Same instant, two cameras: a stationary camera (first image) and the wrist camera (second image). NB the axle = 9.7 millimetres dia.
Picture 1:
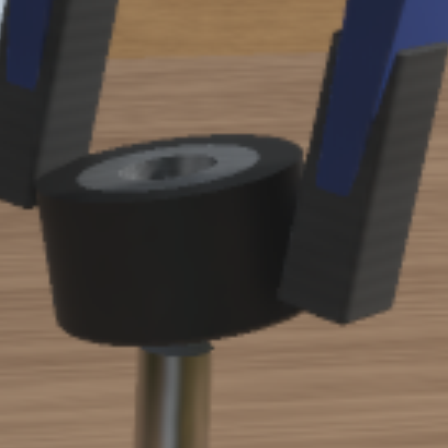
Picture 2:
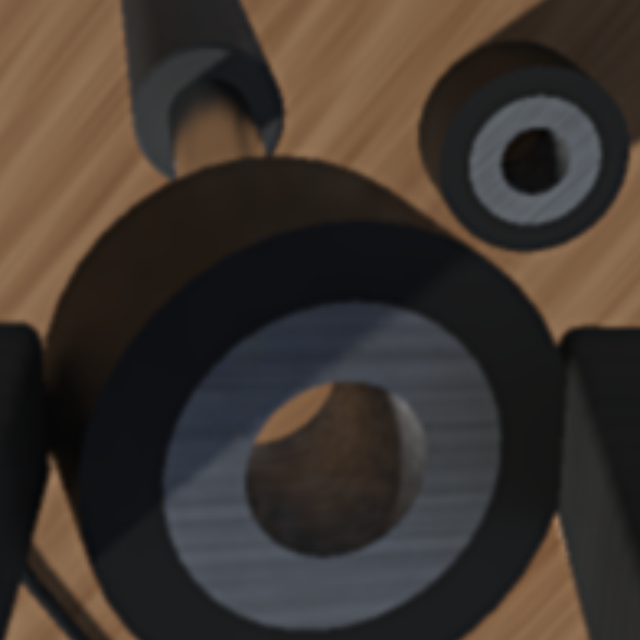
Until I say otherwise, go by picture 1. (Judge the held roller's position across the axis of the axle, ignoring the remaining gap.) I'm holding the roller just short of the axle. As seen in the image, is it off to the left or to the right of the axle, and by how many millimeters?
To the right, 1.6 mm

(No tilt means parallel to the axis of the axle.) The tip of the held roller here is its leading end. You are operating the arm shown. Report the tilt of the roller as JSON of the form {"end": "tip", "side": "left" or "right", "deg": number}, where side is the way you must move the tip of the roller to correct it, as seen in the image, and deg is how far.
{"end": "tip", "side": "left", "deg": 10.5}

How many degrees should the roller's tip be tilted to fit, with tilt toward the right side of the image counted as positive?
-10.5°

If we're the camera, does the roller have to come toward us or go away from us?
toward us
